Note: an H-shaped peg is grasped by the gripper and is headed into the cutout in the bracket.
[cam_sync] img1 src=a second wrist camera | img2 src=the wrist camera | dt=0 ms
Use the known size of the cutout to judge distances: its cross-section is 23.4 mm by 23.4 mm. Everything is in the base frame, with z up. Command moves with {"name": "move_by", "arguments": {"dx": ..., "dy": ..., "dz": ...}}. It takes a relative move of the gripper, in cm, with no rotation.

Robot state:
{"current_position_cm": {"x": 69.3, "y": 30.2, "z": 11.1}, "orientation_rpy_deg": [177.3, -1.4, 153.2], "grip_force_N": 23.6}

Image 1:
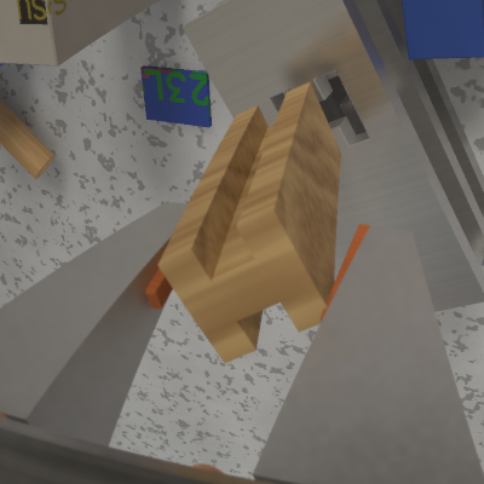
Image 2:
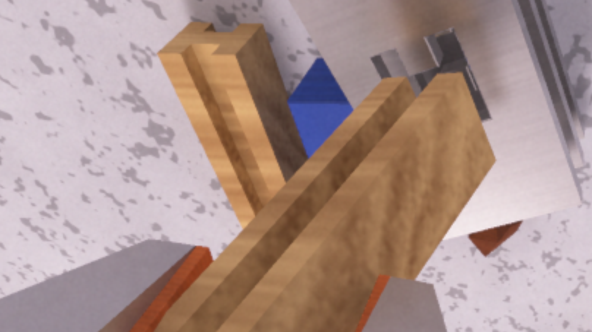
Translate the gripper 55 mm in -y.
{"name": "move_by", "arguments": {"dx": 0.0, "dy": -5.5, "dz": 0.0}}
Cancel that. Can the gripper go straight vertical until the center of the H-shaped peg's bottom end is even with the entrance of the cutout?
{"name": "move_by", "arguments": {"dx": 0.0, "dy": 0.0, "dz": -1.3}}
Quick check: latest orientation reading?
[177.3, -1.4, 153.2]
